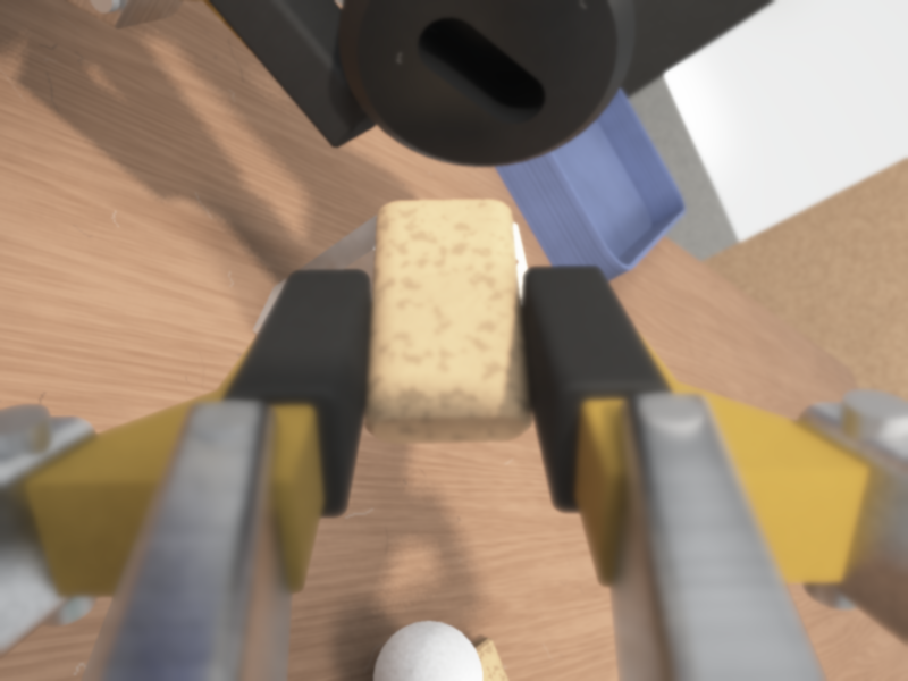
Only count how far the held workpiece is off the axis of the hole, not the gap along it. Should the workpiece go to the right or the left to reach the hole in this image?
The right

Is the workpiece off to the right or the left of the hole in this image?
The left

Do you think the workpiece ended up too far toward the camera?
No

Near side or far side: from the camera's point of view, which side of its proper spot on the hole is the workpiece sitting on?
Far side

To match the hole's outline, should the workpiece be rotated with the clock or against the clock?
with

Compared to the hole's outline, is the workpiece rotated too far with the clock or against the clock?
against
